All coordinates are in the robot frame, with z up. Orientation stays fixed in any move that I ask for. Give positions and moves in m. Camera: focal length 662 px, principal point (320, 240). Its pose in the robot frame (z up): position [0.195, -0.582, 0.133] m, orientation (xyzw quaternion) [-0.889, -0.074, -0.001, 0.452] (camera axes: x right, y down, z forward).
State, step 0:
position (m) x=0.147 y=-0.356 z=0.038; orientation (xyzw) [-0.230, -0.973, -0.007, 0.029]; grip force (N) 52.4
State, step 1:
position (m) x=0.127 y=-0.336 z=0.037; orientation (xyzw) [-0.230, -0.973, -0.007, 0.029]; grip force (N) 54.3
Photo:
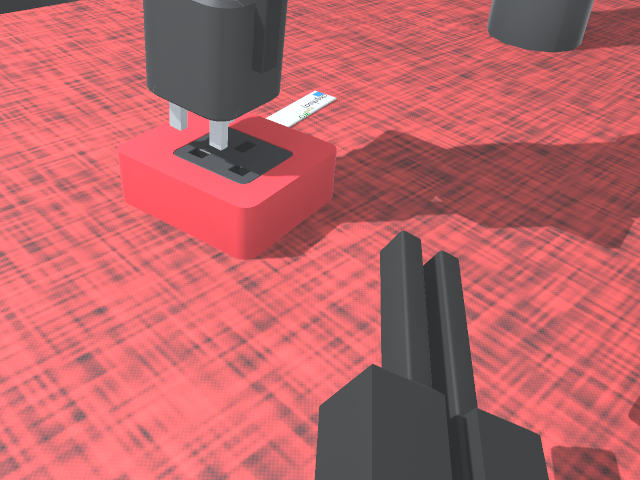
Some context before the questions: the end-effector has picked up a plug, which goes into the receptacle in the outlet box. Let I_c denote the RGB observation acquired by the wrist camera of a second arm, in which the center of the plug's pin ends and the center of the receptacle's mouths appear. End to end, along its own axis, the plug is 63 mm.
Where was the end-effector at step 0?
x=0.147 y=-0.356 z=0.038

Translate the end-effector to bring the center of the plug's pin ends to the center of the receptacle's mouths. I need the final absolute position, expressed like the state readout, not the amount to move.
x=0.137 y=-0.340 z=0.029
